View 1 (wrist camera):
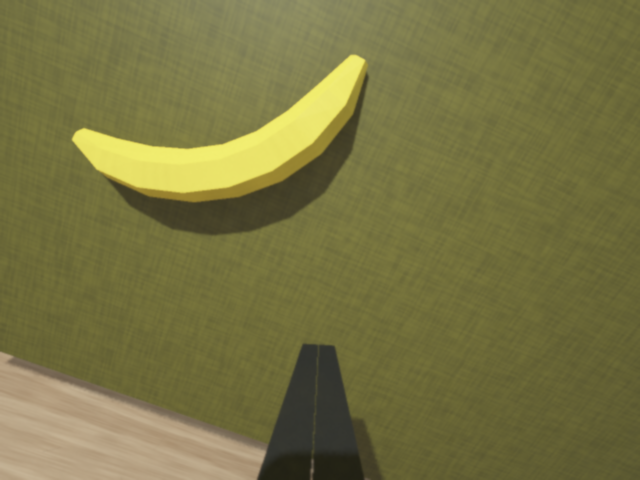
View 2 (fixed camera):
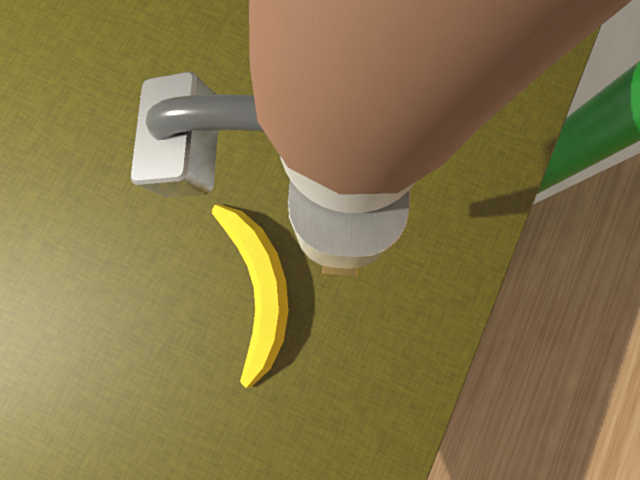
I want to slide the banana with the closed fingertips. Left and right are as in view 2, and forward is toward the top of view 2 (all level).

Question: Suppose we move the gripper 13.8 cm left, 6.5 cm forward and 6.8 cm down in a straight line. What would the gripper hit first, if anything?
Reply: Nothing
